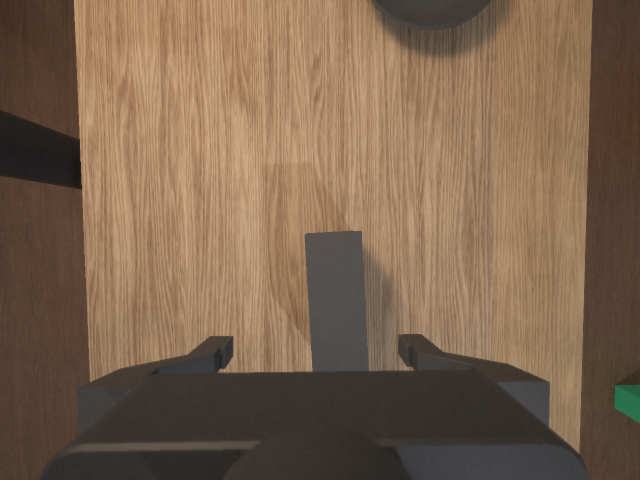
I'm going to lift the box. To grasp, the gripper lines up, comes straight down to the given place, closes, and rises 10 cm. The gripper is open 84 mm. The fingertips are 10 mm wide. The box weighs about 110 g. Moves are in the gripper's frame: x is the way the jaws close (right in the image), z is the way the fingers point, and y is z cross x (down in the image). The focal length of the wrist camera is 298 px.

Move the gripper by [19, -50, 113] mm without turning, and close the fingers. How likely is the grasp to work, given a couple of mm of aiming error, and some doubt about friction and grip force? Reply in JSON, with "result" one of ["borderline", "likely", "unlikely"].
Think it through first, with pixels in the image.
Open fingertips: [289, 239] and [384, 238]
Their height above the table: 55 mm
Way in: clear.
The fingers overlap it by 15 mm from their tips.
Width at the pads: 47 mm
Once gripped, the pads press on it head-on.
Weight: about 110 g
Center of mass: [334, 298], 58 mm horizontally from the middle of where it's gripped
The pads can hold that.
Answer: {"result": "likely"}

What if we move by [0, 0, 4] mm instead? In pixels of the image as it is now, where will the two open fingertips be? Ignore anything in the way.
[235, 343] and [396, 341]

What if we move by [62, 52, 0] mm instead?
[355, 442] and [515, 440]

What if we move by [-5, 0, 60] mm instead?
[249, 312] and [367, 311]

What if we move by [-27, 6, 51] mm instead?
[214, 325] and [338, 323]
